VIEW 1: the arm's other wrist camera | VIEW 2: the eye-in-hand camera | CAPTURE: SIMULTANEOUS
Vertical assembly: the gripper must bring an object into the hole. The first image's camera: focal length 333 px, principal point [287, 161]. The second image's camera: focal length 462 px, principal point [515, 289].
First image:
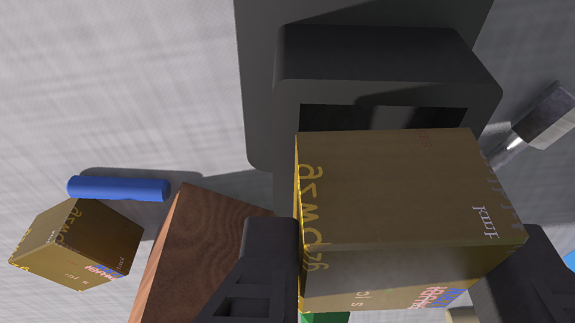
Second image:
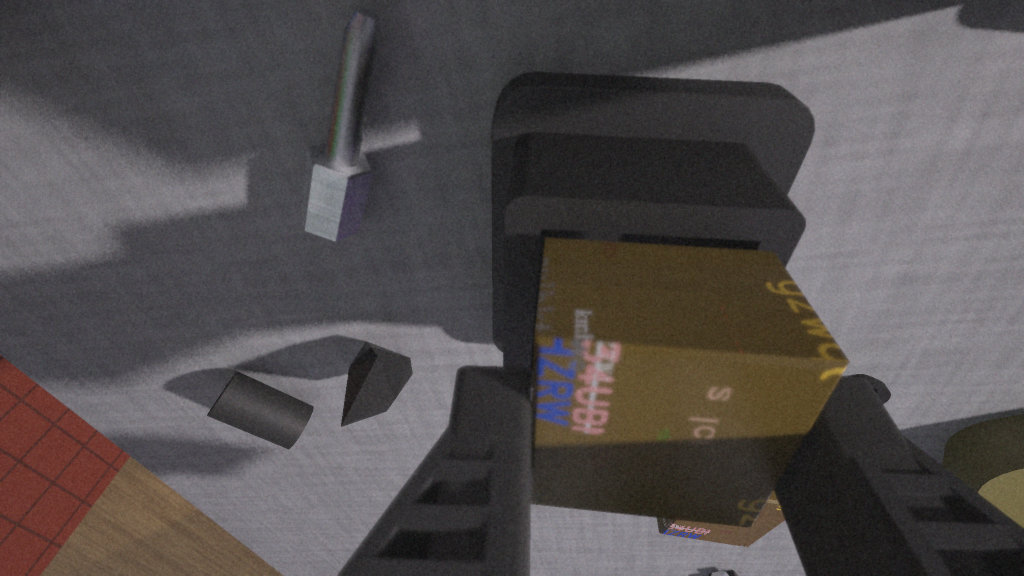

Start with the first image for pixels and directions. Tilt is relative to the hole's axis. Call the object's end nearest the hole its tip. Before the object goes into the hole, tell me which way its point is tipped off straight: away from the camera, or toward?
Toward
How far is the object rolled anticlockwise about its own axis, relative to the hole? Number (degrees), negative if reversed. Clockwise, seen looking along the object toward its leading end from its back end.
+1
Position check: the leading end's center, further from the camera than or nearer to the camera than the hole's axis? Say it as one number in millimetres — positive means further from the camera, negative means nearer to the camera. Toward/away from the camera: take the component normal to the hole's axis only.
+0.5
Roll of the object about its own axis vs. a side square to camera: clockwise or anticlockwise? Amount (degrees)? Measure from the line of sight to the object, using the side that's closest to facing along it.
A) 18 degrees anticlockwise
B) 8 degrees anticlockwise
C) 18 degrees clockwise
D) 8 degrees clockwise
C
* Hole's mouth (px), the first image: [367, 164]
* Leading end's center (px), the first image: [366, 178]
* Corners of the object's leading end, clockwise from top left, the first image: [299, 132], [462, 127], [414, 212], [295, 216]
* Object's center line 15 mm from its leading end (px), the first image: [378, 231]
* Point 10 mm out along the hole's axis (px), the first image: [374, 193]
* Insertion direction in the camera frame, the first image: [0.01, -0.72, 0.70]
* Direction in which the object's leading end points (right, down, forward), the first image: [-0.04, -0.77, 0.63]
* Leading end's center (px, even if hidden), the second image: [638, 327]
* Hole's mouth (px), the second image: [629, 314]
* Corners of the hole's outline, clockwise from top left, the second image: [540, 228], [761, 241], [698, 380], [530, 370]
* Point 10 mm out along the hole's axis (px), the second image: [636, 352]
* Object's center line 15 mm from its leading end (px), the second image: [648, 386]
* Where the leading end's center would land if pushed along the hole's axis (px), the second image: [635, 311]
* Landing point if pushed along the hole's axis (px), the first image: [363, 166]
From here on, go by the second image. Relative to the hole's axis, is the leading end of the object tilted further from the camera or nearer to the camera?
Further
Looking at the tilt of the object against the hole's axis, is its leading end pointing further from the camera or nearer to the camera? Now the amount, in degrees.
6 degrees further
